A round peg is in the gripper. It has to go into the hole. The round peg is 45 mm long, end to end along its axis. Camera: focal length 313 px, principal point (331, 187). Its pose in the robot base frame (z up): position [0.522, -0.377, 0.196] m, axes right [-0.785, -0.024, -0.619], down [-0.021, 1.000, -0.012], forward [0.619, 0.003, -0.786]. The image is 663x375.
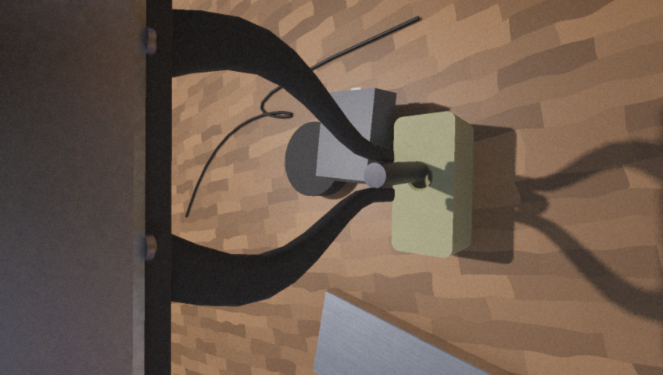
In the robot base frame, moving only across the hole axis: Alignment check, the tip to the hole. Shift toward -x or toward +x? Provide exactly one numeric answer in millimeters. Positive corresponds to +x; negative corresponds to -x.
-1
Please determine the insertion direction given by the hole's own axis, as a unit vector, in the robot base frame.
[0.00, 0.00, -1.00]
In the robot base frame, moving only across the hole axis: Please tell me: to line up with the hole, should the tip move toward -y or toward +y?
+y
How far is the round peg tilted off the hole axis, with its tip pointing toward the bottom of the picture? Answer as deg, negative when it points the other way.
-5.3
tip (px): (417, 171)
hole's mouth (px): (419, 177)
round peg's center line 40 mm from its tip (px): (380, 175)
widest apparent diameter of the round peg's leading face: 20 px
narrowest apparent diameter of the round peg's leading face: 19 px
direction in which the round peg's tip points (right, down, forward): [0.62, -0.08, 0.78]
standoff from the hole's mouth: 1 mm
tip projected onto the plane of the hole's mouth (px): (418, 171)
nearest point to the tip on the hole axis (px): (418, 177)
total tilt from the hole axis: 5.4°
